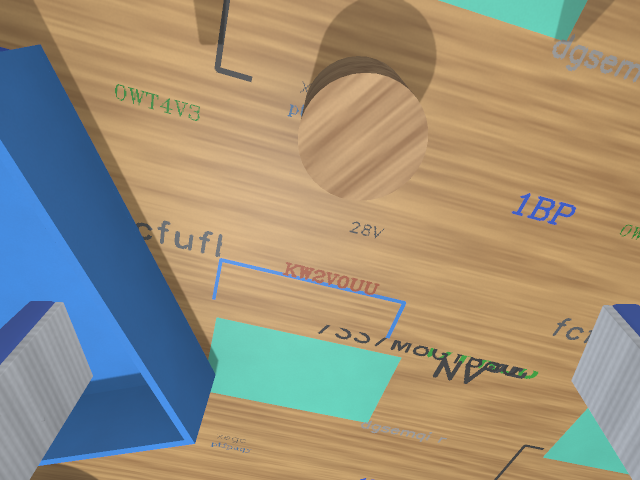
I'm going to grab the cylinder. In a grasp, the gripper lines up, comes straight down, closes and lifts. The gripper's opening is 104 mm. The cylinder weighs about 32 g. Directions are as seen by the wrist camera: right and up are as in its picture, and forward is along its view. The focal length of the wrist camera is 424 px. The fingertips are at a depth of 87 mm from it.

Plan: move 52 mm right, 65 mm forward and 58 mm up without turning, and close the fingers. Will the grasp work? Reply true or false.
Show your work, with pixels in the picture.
Open fingertips: [326, 136] and [617, 135]
Their height above the table: 23 mm
Way in: a finger hits the cylinder at [321, 177].
Answer: false

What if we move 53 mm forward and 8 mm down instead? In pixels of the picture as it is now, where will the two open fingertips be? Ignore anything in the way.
[169, 327] and [484, 329]
